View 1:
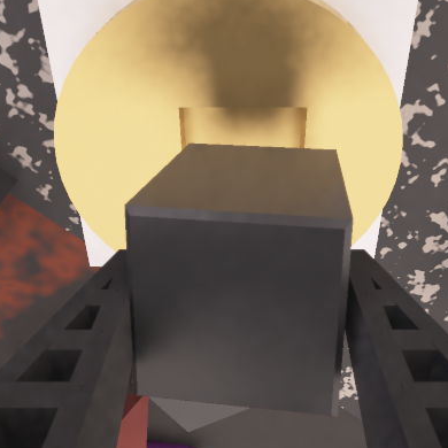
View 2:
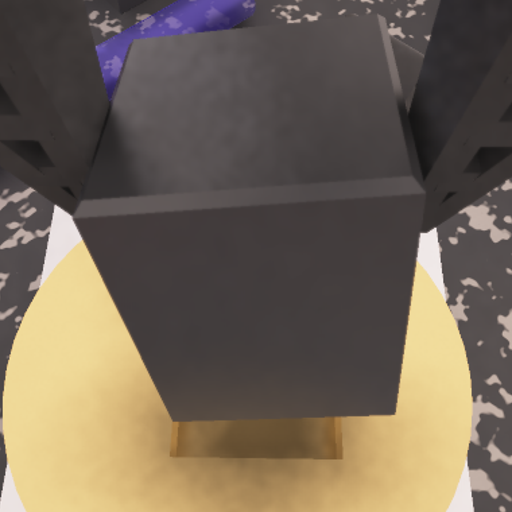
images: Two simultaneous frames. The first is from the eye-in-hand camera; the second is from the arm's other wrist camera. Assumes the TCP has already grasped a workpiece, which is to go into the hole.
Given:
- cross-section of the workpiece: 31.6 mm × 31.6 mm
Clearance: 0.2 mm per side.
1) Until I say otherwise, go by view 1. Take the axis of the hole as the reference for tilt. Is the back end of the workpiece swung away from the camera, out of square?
No
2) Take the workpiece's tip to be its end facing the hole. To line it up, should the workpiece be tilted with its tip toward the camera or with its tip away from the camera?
Tilt it 14.9° with its tip toward the camera.
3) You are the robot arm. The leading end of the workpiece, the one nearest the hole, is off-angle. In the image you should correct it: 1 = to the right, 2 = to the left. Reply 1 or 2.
2
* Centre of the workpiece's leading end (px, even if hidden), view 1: [260, 213]
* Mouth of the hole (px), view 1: [242, 163]
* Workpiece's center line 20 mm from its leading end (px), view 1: [250, 251]
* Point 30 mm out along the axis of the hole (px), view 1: [243, 233]
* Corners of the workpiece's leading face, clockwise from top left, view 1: [195, 147], [330, 153], [322, 277], [196, 268]
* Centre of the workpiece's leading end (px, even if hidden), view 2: [282, 332]
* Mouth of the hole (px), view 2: [257, 374]
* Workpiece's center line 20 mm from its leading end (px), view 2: [269, 245]
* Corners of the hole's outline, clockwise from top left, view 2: [181, 298], [335, 301], [343, 459], [169, 457]
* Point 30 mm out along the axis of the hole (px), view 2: [258, 315]
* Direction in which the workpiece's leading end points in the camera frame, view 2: [0.12, 0.63, 0.77]
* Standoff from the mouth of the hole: 23.0 mm
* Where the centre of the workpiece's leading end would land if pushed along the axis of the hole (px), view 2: [277, 374]
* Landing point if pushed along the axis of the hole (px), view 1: [257, 163]
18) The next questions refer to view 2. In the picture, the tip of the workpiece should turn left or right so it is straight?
left
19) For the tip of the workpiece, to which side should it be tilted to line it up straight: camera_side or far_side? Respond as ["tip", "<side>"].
["tip", "far_side"]
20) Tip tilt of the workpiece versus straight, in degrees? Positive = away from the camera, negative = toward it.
-14.2°
